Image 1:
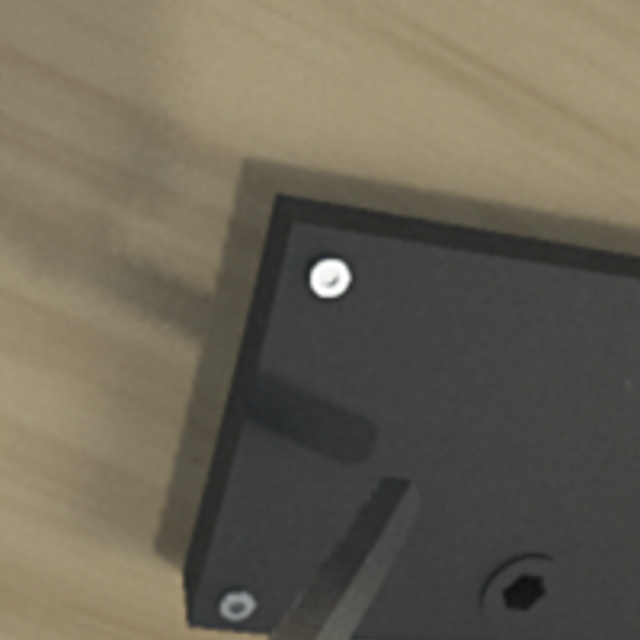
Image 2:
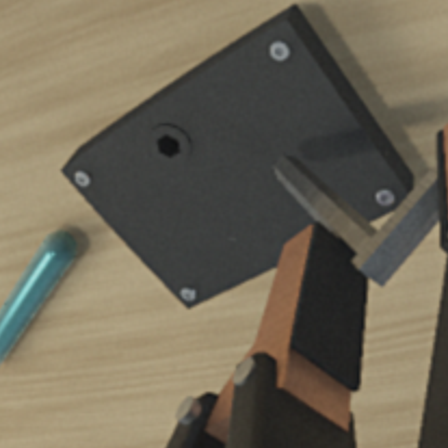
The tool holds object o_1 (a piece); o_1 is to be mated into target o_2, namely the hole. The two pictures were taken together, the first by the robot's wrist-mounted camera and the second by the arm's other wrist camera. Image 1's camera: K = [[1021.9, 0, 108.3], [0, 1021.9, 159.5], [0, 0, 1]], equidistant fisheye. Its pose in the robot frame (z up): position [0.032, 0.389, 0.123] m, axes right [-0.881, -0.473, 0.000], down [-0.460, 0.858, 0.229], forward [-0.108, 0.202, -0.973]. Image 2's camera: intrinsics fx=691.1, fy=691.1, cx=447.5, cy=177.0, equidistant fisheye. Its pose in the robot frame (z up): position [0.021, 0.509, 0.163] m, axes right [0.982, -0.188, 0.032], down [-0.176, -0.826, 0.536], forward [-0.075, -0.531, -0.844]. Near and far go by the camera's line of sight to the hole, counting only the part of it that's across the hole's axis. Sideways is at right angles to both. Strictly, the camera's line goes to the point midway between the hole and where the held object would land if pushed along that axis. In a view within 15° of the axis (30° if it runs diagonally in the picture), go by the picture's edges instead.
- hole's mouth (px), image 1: (524, 592)
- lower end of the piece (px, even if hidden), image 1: (396, 499)
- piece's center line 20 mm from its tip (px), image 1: (350, 575)
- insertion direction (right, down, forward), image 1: [0.00, -0.23, 0.97]
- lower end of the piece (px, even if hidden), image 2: (286, 167)
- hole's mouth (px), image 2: (168, 146)
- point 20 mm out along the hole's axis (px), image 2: (143, 188)
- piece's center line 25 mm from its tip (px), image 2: (316, 197)
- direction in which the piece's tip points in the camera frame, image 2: [-0.47, -0.27, 0.84]
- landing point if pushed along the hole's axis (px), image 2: (291, 151)
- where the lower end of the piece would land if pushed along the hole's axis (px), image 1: (382, 468)
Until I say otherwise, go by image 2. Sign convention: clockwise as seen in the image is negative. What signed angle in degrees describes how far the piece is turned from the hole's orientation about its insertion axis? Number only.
10
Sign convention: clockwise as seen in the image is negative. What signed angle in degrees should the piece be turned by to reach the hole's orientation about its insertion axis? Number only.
-10
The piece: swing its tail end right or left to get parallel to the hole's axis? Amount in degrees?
15 deg left
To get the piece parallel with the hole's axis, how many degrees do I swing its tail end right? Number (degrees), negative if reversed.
-15
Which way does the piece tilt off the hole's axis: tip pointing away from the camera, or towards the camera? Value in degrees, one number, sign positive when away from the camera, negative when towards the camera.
26
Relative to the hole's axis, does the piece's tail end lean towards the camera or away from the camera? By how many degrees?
26 deg towards
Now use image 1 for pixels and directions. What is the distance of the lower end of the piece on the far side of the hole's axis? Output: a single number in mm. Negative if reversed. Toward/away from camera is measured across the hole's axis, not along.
-31.6
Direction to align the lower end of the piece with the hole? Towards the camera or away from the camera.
away
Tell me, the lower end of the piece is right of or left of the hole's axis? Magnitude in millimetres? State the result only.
8.8 mm left
